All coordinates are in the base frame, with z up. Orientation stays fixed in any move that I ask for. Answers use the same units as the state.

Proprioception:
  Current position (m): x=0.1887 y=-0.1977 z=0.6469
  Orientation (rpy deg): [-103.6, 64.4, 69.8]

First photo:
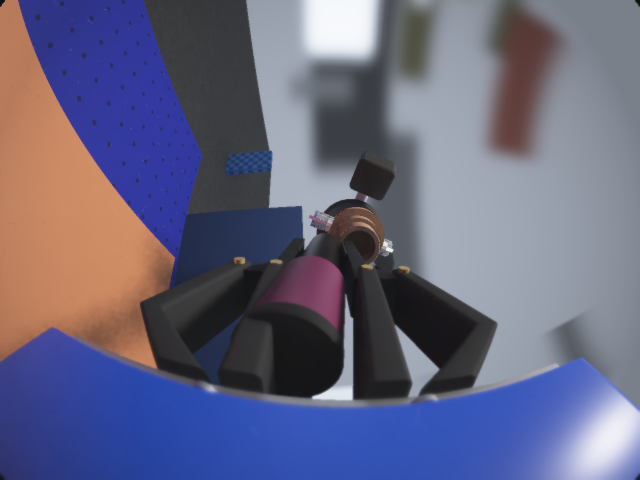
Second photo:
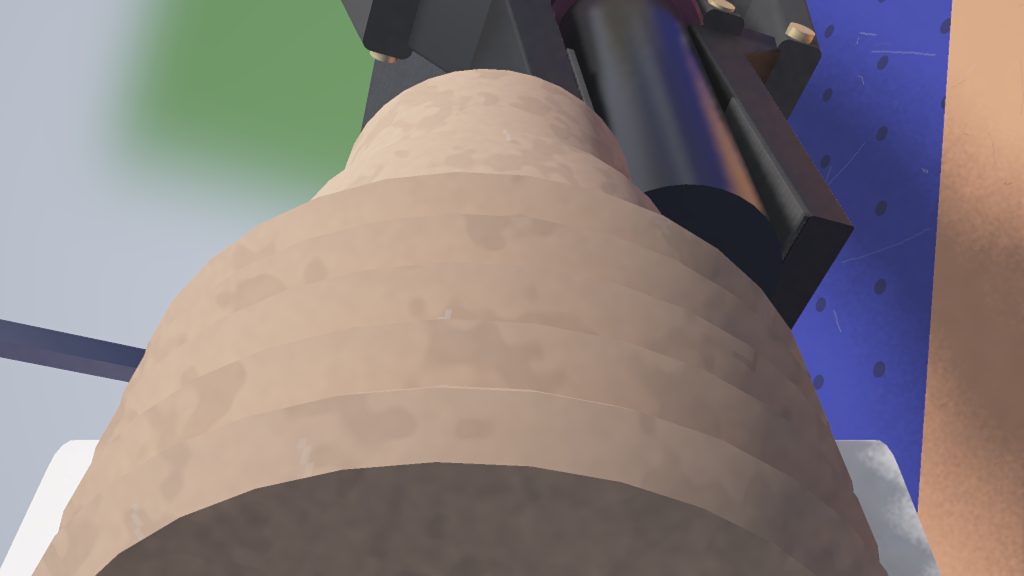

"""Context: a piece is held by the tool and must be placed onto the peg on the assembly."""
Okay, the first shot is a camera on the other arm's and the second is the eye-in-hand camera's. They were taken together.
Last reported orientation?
[-103.6, 64.4, 69.8]
